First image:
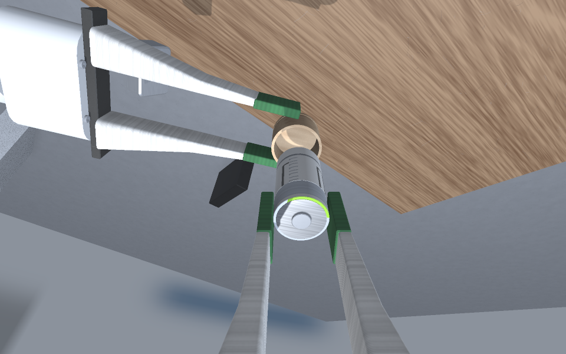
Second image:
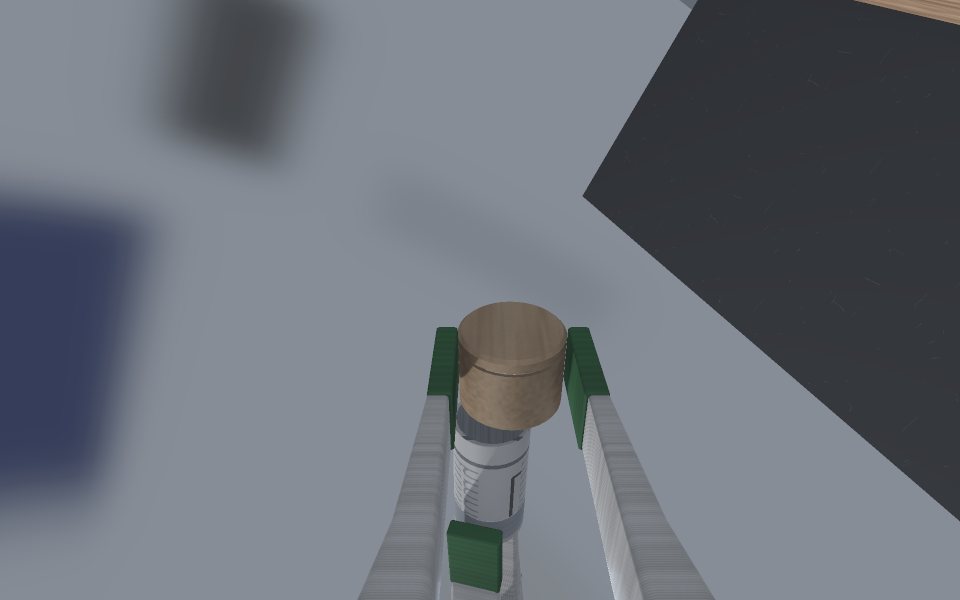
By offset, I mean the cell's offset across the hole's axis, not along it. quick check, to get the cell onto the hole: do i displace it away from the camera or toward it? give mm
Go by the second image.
toward the camera, 2 mm
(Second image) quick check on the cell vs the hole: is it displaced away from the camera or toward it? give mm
away from the camera, 2 mm
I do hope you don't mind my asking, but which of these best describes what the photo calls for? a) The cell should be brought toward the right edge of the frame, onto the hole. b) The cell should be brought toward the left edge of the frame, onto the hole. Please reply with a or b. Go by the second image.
a
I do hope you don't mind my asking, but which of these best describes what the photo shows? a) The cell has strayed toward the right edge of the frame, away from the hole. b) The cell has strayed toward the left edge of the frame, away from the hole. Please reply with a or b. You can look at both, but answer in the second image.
b
